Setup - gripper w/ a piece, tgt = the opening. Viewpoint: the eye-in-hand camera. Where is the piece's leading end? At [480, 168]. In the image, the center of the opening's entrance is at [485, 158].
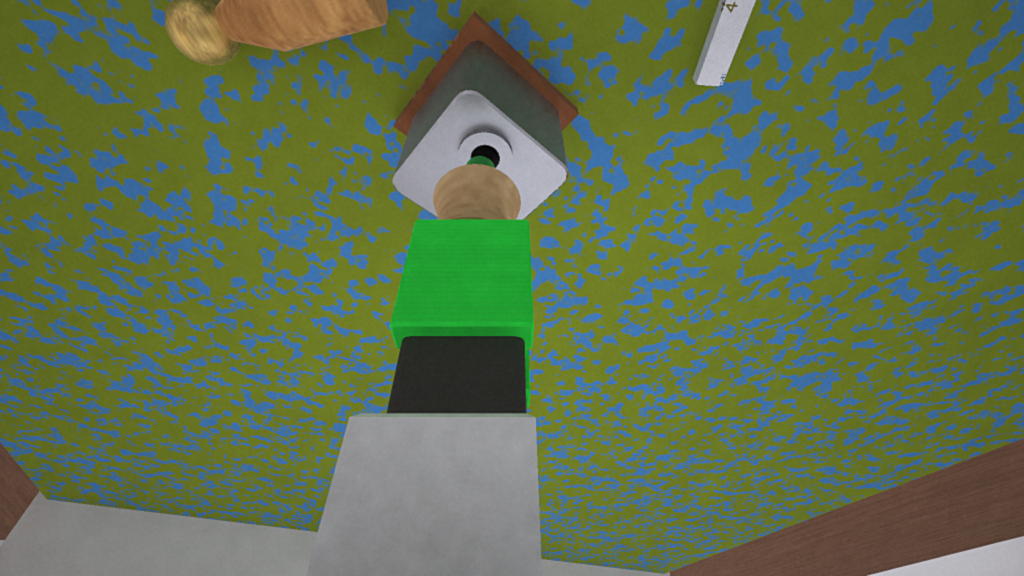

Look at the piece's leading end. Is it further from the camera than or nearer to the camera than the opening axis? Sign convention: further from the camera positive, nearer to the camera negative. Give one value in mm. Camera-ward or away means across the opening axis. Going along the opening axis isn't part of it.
-8

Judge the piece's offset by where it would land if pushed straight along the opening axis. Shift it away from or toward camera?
Away

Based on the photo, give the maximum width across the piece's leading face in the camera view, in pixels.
28

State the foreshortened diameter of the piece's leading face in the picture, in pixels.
25

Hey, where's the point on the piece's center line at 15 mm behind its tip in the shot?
[477, 197]

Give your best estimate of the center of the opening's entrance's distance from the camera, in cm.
16.5 cm

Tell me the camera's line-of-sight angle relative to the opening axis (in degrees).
30

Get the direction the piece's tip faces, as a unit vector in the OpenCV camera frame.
[0.00, -0.71, 0.70]

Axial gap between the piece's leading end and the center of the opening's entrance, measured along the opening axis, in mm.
21 mm

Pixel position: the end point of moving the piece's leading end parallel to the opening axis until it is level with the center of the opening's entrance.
[483, 136]

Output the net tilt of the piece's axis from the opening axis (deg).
0
